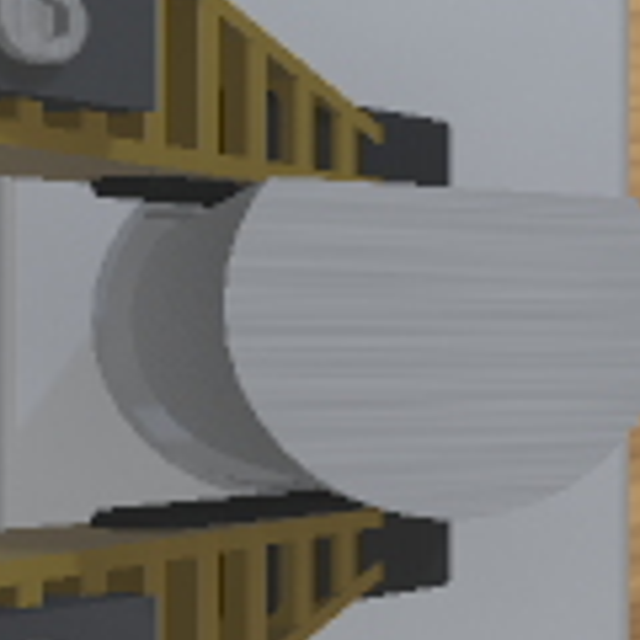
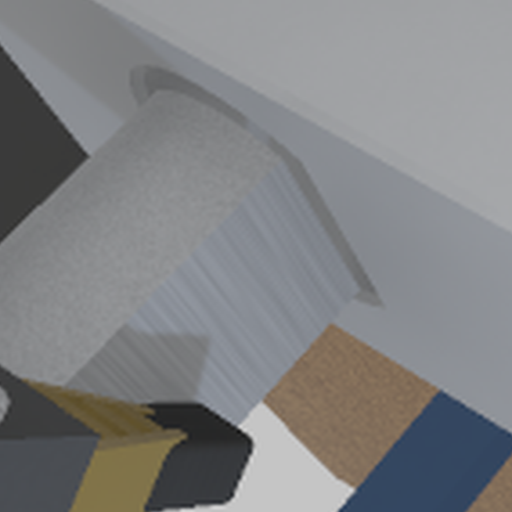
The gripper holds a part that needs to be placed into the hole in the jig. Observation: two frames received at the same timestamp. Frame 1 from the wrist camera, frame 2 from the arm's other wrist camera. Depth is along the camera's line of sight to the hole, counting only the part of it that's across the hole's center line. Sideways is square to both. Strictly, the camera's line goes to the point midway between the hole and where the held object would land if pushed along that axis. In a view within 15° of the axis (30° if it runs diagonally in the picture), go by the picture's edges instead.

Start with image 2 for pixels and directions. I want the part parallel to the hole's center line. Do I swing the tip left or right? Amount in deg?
0.0 degrees

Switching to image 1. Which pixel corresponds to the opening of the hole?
(304,321)

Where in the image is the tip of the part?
(304,321)

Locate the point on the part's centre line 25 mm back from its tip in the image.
(359,317)

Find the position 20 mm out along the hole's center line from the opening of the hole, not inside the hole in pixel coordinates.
(346,318)

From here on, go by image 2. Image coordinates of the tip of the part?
(266,195)

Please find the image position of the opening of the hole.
(267,194)

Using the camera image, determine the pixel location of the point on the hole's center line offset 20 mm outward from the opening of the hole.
(130,337)

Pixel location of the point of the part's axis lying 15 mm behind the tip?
(164,301)

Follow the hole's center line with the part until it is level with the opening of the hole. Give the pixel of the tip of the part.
(267,194)

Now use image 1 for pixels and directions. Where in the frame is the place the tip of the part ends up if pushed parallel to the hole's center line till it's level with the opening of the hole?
(304,321)
